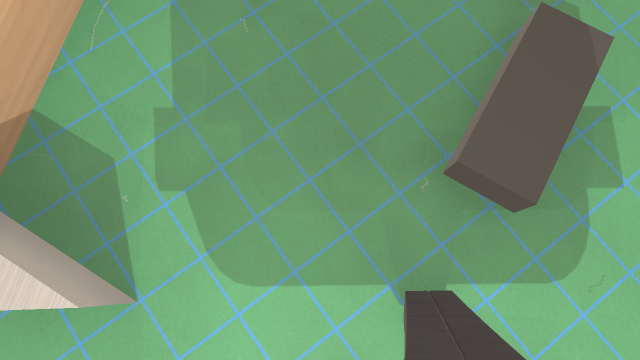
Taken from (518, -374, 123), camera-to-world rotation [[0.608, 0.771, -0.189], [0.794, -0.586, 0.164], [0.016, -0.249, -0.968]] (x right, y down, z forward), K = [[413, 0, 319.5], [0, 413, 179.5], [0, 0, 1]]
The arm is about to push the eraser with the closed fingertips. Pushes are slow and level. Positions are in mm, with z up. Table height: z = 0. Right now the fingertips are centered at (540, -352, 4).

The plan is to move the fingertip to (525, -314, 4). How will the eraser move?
It slides along with almost no turn.
